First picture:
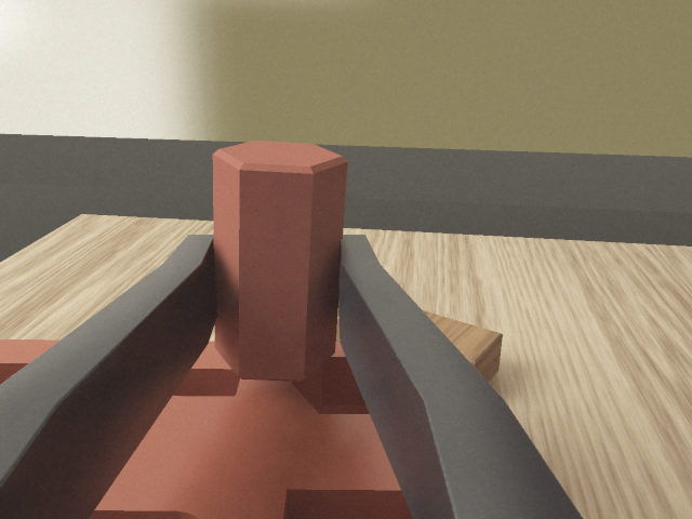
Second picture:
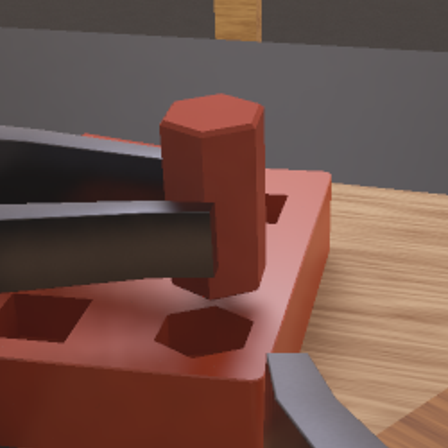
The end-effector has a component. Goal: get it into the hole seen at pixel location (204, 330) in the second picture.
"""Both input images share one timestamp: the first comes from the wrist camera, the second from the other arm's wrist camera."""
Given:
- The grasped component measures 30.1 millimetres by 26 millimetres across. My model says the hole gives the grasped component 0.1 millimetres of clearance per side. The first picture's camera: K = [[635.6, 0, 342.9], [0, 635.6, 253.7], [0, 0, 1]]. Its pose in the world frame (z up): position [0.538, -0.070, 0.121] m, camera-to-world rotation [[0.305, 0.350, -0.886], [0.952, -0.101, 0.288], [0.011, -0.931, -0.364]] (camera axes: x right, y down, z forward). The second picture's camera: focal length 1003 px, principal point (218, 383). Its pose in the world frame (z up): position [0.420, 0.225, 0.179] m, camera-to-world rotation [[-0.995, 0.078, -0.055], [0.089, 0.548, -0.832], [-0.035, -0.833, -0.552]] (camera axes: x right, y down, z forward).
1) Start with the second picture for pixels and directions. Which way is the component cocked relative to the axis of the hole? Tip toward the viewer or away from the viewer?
away

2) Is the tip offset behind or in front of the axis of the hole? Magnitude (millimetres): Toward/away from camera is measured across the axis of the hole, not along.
18.4 mm behind

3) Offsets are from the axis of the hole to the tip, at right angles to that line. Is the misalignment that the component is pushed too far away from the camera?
Yes
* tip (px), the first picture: (275, 354)
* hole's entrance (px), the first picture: (350, 383)
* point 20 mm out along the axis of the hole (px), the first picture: (351, 312)
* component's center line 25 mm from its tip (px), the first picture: (277, 262)
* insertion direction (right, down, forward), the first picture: [-0.01, 0.93, 0.36]
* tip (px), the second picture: (219, 276)
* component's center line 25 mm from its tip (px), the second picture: (216, 201)
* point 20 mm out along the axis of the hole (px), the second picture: (201, 269)
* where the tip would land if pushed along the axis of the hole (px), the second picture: (220, 299)
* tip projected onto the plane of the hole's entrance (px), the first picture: (276, 381)

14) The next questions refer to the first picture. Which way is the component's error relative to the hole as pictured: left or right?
Left

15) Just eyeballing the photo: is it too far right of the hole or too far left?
It's too far left.
